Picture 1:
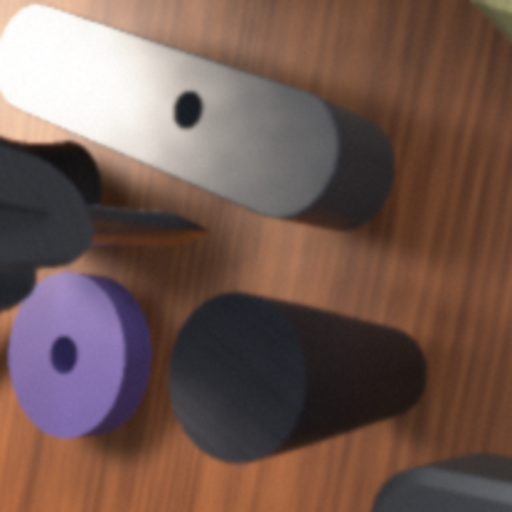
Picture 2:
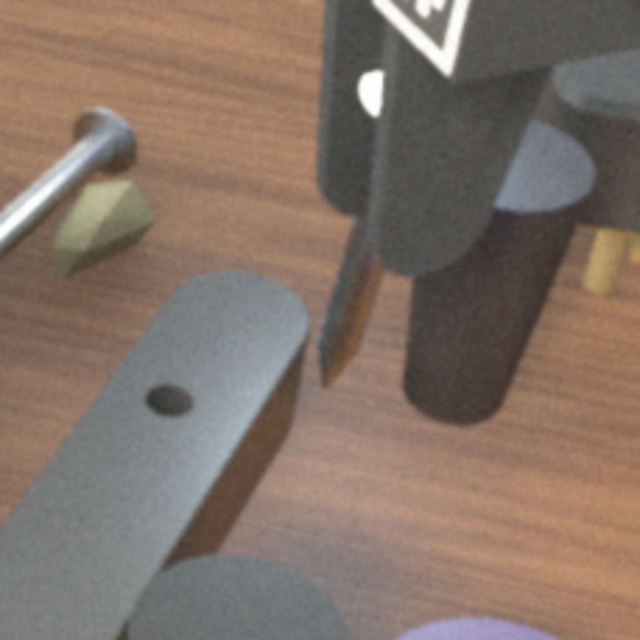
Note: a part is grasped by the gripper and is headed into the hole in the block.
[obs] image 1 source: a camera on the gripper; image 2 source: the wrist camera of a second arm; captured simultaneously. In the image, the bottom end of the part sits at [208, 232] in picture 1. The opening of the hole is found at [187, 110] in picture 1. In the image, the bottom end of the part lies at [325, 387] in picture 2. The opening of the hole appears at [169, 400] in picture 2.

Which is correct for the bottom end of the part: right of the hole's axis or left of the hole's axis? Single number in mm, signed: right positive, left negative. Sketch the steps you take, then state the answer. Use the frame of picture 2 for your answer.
Leading end at [325, 387], hole at [169, 400]
Gap along the axis ≈ 0.2 mm
Pushed straight in, it lands at [324, 388]
Its miss has a component of 151.6 px right
Scale that way ≈ 7.25 px/mm
Offset = 151.6 / 7.25 = 20.9 mm
Answer: 20.9

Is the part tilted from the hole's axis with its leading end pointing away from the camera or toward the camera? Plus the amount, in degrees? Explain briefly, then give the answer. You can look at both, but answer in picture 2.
If it were straight, the part would be seen about 49° from end-on
It's seen about 44° from end-on
Its tail end leans 49 - 44 = 5° toward the camera, so its leading end points away from the camera
Answer: Away, 5°

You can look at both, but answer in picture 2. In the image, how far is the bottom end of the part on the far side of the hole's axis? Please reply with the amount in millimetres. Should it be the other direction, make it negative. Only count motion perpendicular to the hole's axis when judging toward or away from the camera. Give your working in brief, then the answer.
Picture 2: leading end at [325, 387], hole at [169, 400]
Picture 1: leading end at [208, 232], hole at [187, 110]
Let g be the gap along the axis, d the offset away from picture 2's camera, and s the offset to the right in picture 2
s ≈ 20.9 mm
In picture 2 it looks 4.4 mm out along the axis: 0.74 g + 0.67 d - 0.04 s = 4.4
In picture 1 it looks -9.1 mm out along the axis: 0.67 g - 0.72 d - 0.19 s = -9.1
Solving: g = 0.3 mm, d = 7.4 mm
Answer: 7.4
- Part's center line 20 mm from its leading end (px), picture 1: [116, 226]
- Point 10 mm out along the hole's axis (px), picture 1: [148, 96]
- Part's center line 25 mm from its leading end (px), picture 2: [364, 259]
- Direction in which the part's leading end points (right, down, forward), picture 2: [-0.08, 0.67, 0.74]
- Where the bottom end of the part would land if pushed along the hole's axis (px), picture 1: [208, 232]

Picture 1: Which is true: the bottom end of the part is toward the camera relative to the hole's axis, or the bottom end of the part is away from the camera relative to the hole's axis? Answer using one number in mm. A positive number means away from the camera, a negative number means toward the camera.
-10.9

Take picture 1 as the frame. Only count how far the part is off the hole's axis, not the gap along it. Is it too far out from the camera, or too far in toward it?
Too far in toward the camera, 10.9 mm.

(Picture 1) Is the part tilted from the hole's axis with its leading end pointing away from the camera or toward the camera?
Toward

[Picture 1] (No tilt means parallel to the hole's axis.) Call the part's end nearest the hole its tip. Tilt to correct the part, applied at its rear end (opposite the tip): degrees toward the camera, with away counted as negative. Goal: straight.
4°
